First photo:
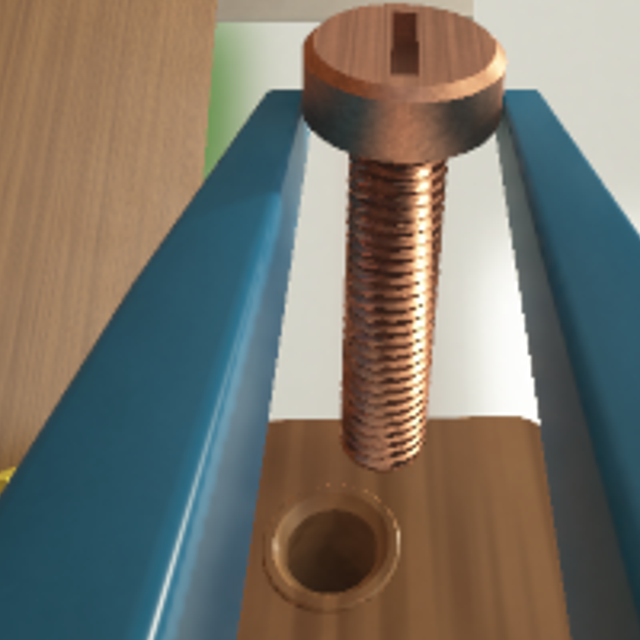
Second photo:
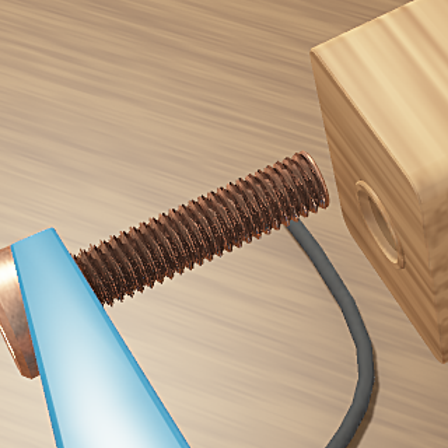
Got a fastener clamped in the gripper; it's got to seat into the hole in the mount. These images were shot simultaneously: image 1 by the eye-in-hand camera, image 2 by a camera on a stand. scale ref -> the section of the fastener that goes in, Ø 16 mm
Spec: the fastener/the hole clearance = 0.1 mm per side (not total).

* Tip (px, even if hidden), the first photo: [382, 438]
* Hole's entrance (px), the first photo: [331, 542]
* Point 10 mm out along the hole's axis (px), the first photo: [329, 503]
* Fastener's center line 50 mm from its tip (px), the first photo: [394, 219]
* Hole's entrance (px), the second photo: [377, 226]
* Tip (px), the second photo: [315, 178]
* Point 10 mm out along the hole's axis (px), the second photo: [342, 244]
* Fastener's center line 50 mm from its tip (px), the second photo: [127, 263]
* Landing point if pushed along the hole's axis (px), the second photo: [345, 164]
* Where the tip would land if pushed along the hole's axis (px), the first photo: [382, 469]
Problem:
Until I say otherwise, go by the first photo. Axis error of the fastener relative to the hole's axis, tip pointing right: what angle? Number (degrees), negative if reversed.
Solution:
-3
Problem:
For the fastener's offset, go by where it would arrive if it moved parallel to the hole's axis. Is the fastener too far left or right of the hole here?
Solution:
right
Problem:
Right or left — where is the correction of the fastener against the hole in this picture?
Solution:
Left
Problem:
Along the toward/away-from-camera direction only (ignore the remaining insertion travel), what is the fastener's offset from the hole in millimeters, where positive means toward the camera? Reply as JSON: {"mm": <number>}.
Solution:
{"mm": -14.4}
